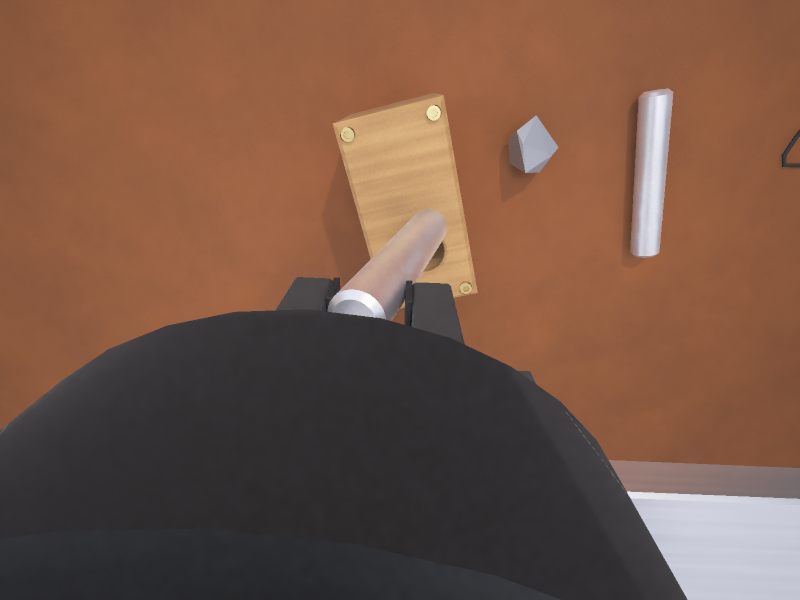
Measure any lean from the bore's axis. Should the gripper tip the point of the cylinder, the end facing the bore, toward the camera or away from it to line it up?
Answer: Toward the camera
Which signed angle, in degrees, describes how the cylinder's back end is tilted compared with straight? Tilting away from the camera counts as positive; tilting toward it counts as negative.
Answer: -3°
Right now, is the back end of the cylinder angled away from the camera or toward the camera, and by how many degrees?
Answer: Toward the camera, 3 degrees
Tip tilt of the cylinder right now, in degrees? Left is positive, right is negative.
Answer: -14°
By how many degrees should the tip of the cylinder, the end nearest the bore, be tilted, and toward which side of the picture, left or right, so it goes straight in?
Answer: 14° to the left
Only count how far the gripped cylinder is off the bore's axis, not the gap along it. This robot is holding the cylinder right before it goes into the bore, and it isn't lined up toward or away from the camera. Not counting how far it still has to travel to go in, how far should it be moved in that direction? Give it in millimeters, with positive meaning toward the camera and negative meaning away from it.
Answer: -15.1 mm
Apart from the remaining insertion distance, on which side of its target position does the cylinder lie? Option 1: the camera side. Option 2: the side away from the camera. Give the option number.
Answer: 1
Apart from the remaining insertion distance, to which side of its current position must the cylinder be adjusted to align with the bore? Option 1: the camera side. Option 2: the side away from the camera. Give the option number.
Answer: 2
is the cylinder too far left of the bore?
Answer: no
